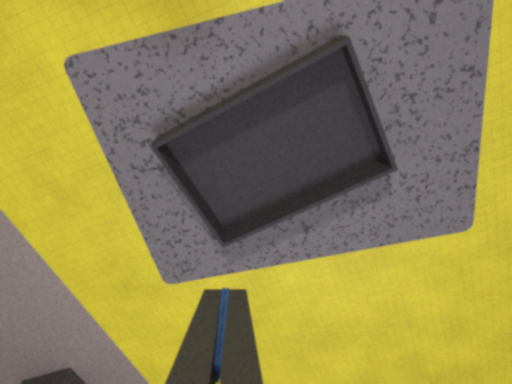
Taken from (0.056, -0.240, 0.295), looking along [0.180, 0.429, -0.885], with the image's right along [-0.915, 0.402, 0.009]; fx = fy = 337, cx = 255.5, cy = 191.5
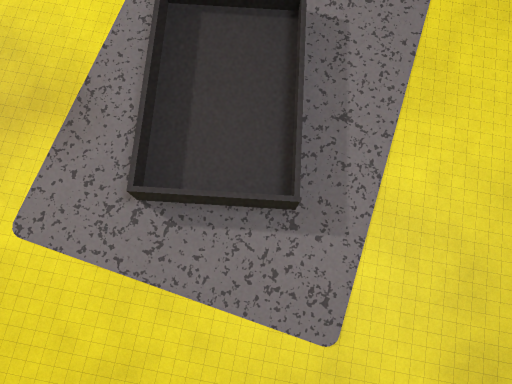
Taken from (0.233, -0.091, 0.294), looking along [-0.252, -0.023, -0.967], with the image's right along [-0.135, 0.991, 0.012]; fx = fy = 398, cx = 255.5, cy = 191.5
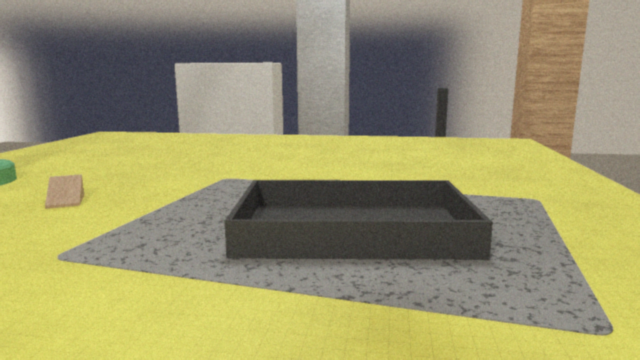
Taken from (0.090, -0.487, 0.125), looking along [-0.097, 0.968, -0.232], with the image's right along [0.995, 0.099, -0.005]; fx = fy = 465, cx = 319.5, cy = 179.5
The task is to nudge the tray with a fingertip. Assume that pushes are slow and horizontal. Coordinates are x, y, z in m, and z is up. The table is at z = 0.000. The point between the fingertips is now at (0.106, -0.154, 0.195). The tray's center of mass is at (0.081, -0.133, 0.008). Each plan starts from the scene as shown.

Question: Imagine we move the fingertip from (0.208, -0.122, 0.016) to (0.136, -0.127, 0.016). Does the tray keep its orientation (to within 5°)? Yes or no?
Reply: Yes

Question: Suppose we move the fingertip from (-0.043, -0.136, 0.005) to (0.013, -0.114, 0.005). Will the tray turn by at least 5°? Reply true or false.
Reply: true

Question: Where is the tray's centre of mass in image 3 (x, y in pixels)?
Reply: (353, 220)

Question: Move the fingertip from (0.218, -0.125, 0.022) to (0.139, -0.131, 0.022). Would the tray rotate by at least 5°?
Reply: No

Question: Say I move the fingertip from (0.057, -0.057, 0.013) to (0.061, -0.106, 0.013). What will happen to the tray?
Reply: It slides, and turns counterclockwise by about 10° (seen from above).

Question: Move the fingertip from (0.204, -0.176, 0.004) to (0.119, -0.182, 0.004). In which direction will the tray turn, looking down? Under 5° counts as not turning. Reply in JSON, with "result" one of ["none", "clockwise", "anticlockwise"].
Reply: {"result": "clockwise"}

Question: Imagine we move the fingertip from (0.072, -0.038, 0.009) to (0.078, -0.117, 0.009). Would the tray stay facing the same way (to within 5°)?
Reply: Yes.

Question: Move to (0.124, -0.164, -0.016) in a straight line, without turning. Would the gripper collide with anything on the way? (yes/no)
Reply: yes

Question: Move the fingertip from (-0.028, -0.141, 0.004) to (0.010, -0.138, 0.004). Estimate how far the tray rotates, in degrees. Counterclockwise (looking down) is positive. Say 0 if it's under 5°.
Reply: 0
